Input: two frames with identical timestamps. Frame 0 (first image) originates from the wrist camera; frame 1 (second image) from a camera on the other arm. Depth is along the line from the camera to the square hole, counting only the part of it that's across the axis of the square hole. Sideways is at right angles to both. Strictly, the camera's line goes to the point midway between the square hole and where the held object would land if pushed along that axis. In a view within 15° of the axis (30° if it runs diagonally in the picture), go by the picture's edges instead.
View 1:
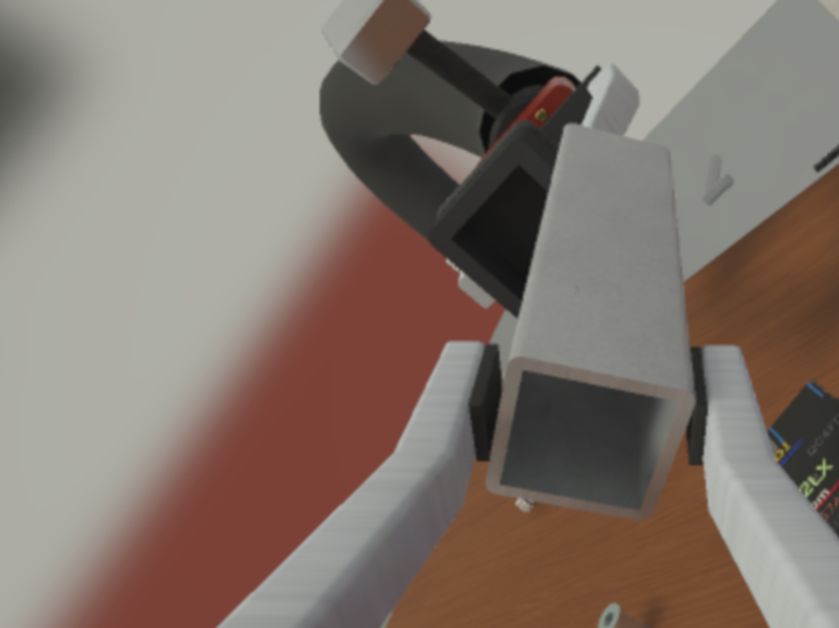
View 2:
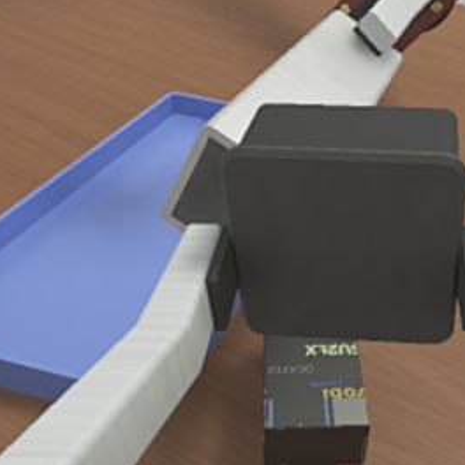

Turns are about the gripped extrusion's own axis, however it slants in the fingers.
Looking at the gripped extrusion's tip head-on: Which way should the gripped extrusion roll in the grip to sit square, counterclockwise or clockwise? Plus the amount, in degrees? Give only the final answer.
Clockwise, 13°

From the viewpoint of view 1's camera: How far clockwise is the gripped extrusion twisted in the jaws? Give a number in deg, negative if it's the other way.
13

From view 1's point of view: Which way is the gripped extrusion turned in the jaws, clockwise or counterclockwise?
Clockwise
